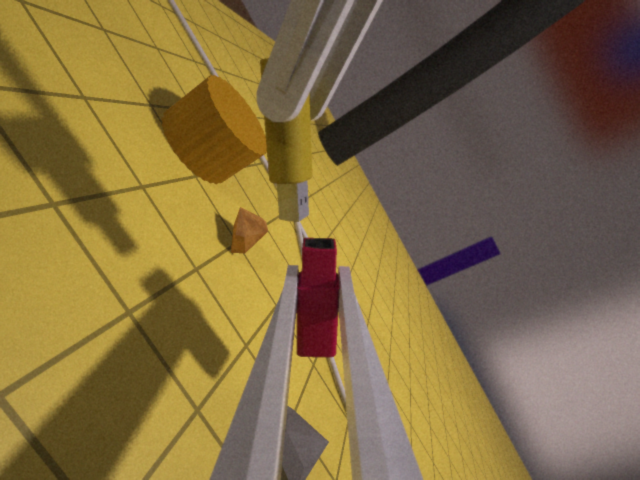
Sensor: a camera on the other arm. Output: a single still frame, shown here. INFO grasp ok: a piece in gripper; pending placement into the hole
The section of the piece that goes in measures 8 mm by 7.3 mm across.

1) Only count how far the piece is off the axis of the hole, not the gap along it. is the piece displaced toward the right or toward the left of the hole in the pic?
toward the left
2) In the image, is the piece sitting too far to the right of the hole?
No
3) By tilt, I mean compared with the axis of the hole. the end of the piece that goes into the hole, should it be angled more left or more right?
left
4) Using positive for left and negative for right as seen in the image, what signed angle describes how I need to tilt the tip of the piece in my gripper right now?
4°
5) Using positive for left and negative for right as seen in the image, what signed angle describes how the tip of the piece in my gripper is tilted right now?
-4°
